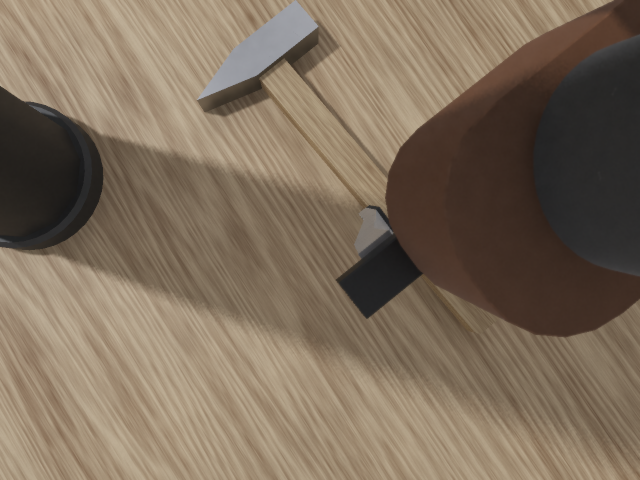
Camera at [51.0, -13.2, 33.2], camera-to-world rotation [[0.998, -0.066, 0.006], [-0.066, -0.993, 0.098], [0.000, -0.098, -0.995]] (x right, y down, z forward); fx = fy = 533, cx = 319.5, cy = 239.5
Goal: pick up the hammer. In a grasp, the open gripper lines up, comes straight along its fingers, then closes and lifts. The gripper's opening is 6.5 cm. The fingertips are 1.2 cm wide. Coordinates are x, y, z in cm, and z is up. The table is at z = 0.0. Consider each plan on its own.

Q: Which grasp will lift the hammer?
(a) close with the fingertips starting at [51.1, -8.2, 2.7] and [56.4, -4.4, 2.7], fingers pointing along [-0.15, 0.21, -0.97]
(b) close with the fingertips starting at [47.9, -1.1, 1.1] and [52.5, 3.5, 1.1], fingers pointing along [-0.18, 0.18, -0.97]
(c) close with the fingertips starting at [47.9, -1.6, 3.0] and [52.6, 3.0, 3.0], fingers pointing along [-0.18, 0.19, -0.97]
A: (b)

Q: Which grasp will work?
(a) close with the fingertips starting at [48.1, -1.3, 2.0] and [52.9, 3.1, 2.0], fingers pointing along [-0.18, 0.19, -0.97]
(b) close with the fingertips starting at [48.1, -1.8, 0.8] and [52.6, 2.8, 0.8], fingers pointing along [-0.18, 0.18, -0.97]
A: (b)

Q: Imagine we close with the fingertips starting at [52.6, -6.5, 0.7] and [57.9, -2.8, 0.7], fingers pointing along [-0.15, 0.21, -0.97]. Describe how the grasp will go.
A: It swings in the fingers, since they grip too far from its center of mass.

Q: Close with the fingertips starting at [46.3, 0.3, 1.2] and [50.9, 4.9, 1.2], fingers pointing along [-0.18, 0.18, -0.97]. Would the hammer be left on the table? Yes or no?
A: Yes
